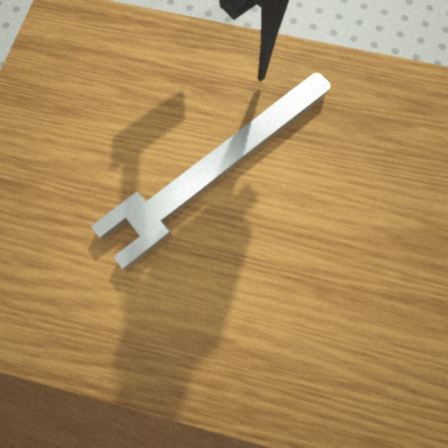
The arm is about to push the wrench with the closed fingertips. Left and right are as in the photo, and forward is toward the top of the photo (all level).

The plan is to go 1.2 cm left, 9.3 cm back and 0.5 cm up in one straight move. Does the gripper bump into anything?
Yes
